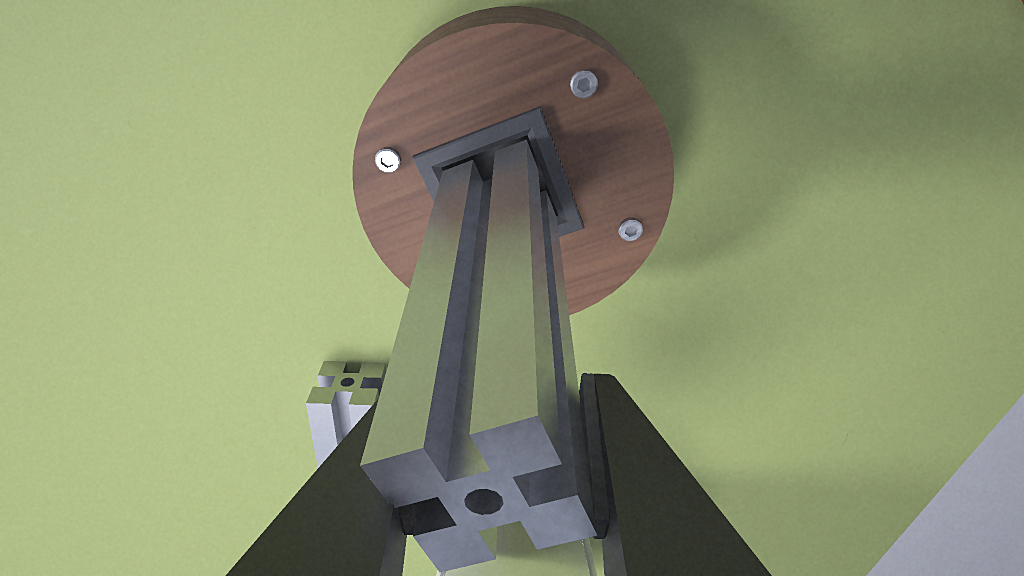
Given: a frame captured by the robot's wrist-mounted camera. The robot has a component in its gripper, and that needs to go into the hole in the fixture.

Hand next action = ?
It's lined up and straight, so guide it straight in.

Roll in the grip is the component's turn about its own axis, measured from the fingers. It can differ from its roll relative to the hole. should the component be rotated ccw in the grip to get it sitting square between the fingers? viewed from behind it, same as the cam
no

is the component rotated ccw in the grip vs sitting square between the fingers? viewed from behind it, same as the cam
yes

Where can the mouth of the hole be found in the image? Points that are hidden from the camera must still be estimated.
(501, 194)

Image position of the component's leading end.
(500, 195)

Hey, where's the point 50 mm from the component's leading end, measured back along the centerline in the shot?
(493, 320)

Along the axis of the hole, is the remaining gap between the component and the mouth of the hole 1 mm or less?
Yes

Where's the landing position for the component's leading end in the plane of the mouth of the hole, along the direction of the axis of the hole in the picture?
(500, 194)
